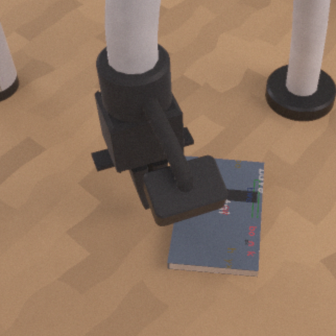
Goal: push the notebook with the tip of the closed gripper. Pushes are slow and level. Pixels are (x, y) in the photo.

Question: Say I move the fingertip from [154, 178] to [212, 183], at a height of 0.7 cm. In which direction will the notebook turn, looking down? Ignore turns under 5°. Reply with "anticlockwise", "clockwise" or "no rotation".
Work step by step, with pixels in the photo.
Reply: In the photo, it goes mostly right.
The center of mass is at [218, 212].
The push's line passes above the center of mass.
Pushing right, above the center of mass, turns it clockwise.
Answer: clockwise
